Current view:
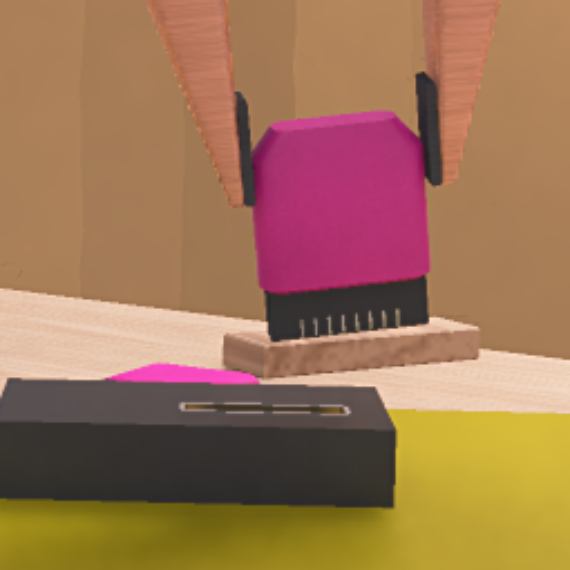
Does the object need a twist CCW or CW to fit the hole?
It needs a 5° twist CW.
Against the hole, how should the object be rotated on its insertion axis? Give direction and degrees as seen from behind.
Clockwise 5°
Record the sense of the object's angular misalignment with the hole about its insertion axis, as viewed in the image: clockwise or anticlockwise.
anticlockwise
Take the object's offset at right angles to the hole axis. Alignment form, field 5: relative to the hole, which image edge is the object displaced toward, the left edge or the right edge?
Right edge
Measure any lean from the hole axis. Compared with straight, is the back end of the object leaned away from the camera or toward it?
Toward the camera
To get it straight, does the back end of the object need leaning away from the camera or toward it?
Away from the camera
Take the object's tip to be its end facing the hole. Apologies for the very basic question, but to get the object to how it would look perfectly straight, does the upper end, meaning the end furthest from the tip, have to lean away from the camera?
Yes
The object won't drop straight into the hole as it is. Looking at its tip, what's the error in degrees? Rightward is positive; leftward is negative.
+6°
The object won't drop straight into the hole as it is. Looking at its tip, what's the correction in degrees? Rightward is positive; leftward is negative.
-6°
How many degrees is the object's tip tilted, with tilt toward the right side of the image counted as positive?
6°
